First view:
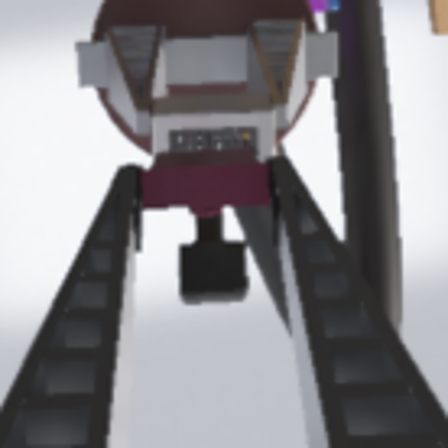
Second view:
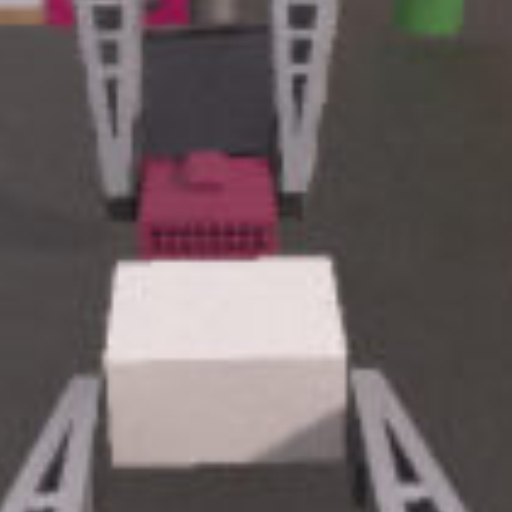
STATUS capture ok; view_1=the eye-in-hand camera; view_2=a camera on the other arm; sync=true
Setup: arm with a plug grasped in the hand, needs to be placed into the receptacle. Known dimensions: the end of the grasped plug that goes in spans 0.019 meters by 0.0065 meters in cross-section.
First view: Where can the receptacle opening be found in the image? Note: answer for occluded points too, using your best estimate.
[213, 143]
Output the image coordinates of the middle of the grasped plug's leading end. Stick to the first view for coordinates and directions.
[204, 166]
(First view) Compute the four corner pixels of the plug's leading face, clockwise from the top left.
[154, 151], [253, 147], [254, 180], [156, 185]
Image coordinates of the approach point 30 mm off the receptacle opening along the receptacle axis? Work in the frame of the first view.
[217, 178]
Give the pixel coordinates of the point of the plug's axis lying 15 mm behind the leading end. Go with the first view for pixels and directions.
[205, 176]
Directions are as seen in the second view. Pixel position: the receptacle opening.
[224, 308]
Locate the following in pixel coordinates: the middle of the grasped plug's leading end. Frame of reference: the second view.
[207, 240]
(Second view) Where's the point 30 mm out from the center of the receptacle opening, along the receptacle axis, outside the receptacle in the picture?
[222, 208]
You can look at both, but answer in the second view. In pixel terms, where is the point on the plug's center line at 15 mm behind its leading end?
[207, 206]
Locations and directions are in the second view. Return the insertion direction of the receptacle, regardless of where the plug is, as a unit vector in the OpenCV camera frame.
[0.03, 0.49, -0.87]
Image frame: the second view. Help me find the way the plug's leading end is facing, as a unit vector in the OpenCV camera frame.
[0.03, 0.39, -0.92]
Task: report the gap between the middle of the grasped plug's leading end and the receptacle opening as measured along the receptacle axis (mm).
19.2
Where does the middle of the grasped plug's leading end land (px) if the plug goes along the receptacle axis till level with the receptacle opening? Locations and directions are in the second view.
[207, 306]
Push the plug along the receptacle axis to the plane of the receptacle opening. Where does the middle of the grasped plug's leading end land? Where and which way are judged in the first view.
[203, 145]
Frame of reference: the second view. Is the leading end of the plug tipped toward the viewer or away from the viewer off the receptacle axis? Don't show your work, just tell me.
Toward
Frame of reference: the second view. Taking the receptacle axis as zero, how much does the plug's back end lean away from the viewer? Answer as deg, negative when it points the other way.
7
